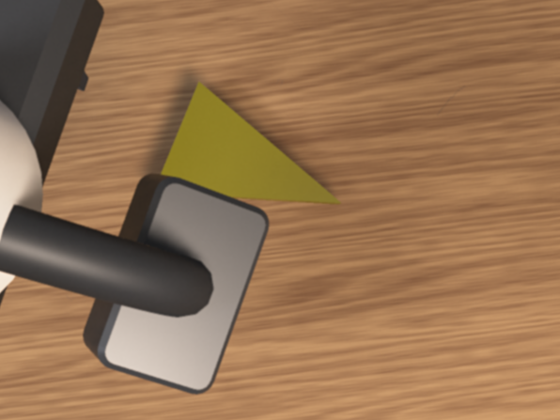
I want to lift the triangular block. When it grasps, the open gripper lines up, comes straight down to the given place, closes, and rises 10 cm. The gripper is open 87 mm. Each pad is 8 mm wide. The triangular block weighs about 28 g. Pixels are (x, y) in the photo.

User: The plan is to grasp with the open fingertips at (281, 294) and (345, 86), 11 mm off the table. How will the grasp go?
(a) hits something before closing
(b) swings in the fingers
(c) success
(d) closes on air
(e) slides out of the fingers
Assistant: c
